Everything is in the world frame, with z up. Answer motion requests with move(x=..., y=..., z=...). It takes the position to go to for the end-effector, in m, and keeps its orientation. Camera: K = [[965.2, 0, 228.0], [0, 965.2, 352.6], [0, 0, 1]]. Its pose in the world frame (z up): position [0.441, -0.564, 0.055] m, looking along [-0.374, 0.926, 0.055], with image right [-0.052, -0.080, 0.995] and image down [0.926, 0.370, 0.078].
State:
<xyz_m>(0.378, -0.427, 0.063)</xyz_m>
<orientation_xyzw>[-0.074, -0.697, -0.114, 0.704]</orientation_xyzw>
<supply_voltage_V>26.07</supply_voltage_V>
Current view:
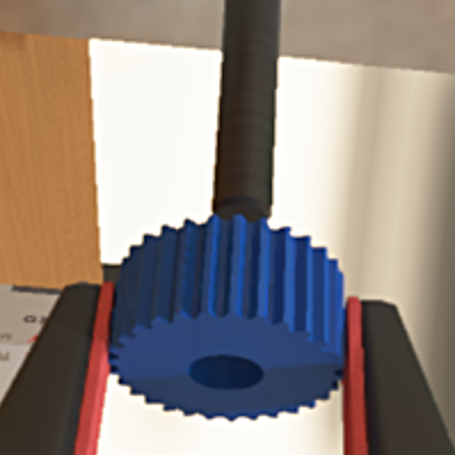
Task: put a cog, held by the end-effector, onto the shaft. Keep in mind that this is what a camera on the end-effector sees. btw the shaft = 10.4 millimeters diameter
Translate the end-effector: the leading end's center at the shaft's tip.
move(x=0.366, y=-0.426, z=0.064)

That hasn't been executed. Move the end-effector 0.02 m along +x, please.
move(x=0.398, y=-0.427, z=0.063)
